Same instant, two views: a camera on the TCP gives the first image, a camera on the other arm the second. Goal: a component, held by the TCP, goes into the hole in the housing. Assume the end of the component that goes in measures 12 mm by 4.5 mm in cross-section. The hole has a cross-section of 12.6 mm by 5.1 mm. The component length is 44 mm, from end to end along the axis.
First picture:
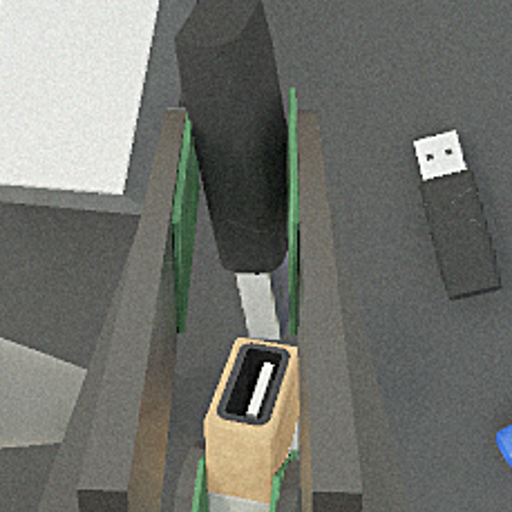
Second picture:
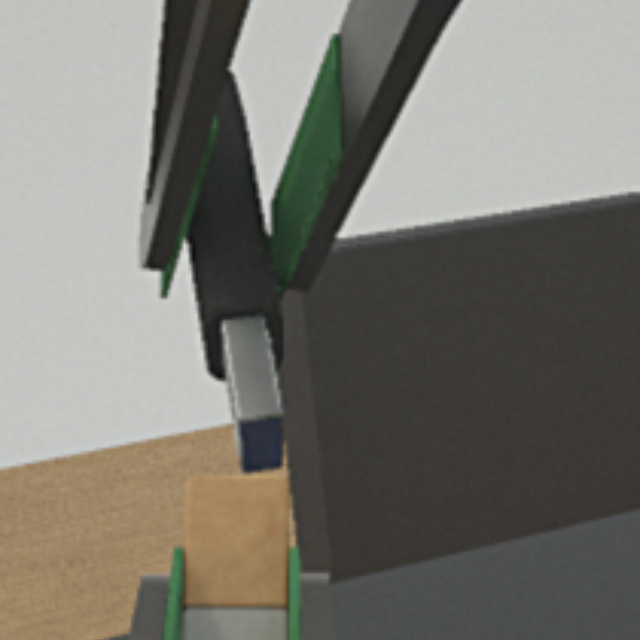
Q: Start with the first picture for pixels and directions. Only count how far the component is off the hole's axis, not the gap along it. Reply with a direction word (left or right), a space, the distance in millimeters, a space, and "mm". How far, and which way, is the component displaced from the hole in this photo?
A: right 3.0 mm
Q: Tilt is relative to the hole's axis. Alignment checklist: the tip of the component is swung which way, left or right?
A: right
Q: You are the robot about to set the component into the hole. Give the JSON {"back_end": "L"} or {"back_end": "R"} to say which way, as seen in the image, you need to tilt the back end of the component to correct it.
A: {"back_end": "R"}
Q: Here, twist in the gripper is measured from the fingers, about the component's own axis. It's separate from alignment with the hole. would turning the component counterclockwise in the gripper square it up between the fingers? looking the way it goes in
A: yes
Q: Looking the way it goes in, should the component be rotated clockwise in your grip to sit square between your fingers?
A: No
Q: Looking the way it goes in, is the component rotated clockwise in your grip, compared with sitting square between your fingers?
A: Yes
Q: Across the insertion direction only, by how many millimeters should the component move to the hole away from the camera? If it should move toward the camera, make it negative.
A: -3.4 mm
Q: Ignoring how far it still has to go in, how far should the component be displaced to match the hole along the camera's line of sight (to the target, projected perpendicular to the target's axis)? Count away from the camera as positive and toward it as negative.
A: -3.4 mm
